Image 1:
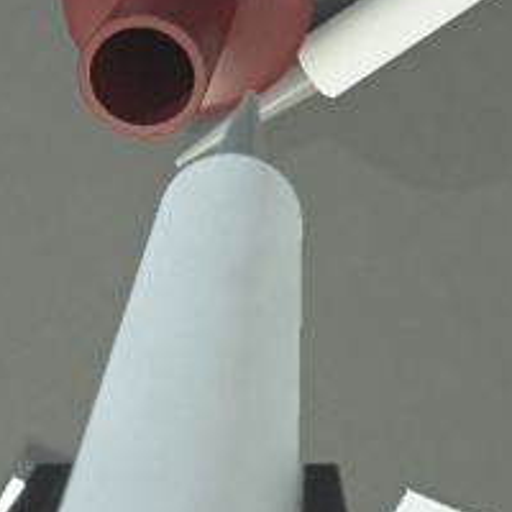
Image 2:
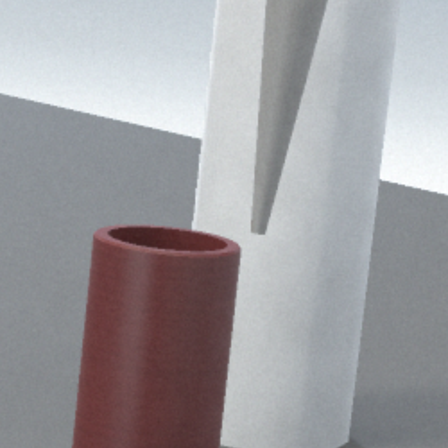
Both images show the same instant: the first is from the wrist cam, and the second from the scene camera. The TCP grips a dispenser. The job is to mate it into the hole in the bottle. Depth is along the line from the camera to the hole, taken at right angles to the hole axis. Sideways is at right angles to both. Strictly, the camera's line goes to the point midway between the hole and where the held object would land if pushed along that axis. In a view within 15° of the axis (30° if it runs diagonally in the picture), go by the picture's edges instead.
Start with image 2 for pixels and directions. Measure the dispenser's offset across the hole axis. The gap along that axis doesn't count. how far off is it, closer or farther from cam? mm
closer, 14.1 mm
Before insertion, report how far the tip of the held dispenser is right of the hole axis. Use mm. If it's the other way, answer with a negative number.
13.1
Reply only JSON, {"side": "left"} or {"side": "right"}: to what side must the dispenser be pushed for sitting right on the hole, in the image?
{"side": "left"}
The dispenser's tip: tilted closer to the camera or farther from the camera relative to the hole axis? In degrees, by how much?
0°
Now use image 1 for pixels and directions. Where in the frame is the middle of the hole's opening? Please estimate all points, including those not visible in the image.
x=142, y=77
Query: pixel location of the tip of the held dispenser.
x=251, y=95
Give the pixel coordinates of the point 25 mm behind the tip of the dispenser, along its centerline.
x=241, y=153
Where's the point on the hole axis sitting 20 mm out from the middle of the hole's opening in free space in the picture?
x=116, y=122
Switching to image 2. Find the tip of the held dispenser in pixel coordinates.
x=257, y=232
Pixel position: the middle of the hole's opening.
x=167, y=238
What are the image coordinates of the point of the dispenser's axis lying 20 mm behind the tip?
x=280, y=97
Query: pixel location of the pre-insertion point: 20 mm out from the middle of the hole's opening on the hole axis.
x=181, y=108
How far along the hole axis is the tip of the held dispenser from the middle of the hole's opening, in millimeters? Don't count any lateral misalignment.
4.8 mm
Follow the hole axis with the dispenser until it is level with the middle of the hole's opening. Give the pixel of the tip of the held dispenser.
x=254, y=265
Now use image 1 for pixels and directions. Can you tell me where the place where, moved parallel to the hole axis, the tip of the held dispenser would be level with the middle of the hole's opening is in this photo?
x=253, y=85
